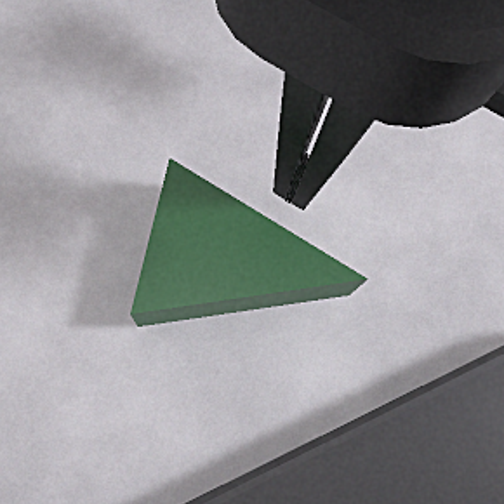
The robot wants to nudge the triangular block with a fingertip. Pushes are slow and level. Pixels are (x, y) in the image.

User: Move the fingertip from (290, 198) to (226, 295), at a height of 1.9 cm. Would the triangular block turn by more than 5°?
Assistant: Yes.
